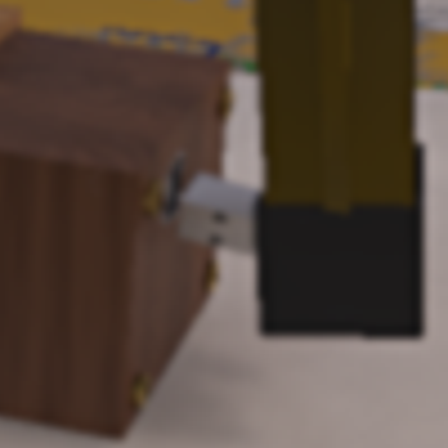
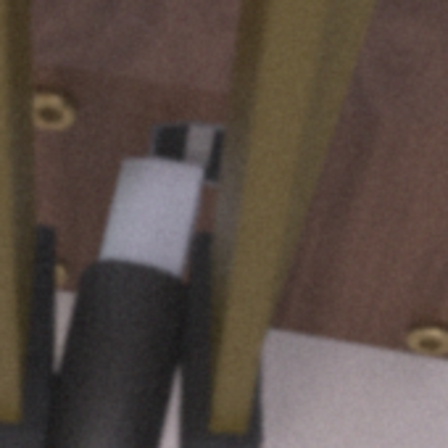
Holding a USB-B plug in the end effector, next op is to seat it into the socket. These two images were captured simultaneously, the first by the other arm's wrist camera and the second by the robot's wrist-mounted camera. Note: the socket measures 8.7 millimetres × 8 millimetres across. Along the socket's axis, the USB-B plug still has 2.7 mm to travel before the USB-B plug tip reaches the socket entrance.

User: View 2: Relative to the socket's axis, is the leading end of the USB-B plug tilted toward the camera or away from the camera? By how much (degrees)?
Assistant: Toward, 6°

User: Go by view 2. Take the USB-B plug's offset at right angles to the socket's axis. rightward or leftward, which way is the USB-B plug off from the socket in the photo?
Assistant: leftward

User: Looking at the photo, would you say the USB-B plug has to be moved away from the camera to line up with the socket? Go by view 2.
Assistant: No

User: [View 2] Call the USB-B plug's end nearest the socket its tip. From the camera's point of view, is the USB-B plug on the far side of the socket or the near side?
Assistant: The far side

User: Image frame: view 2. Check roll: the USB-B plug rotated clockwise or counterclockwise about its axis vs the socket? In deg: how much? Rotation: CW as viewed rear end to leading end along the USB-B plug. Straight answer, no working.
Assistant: Counterclockwise, 2°

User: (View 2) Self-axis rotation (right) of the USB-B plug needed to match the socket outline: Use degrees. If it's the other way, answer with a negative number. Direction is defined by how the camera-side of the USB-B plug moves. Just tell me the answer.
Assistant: 2

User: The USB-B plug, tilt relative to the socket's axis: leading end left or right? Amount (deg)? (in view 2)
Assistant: Right, 2°
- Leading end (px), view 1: (186, 207)
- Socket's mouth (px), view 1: (173, 190)
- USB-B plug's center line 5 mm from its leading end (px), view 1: (220, 217)
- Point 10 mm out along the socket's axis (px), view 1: (242, 201)
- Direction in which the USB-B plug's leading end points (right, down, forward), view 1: [-0.93, -0.26, 0.25]
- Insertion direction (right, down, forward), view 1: [-0.95, -0.16, 0.26]
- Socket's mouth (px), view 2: (197, 152)
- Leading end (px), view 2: (163, 178)
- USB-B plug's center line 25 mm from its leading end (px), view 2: (105, 425)
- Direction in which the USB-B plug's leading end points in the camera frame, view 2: [0.24, -0.91, 0.34]
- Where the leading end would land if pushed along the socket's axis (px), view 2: (167, 154)
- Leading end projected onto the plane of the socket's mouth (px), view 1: (167, 204)
